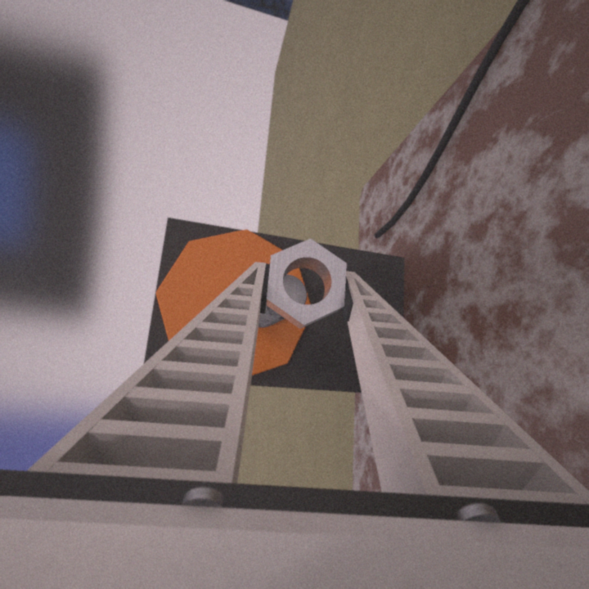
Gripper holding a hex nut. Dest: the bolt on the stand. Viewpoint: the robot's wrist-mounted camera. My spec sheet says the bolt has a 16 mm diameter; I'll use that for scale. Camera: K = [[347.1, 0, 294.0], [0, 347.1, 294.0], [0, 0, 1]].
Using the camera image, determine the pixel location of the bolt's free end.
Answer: (287,294)
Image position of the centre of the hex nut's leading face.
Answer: (303,289)
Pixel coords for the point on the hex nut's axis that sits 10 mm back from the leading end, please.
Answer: (306,283)
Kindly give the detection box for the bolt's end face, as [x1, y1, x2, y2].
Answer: [268, 275, 306, 313]
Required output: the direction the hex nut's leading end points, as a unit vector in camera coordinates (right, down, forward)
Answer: [-0.08, 0.19, 0.98]
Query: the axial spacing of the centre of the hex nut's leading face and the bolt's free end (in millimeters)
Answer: 2 mm
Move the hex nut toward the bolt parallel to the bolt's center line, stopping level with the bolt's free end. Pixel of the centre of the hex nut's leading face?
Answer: (301,290)
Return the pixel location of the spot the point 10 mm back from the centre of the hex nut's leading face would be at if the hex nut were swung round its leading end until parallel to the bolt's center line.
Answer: (311,283)
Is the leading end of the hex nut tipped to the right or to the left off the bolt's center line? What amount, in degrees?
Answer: right, 10°
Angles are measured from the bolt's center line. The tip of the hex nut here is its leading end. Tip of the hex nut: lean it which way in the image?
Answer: Left
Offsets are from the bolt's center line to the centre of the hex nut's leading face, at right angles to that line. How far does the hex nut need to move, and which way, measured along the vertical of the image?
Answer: 2 mm toward the bottom
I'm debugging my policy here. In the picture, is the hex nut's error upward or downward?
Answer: Upward
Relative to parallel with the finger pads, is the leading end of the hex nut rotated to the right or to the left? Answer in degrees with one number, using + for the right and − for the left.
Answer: 0
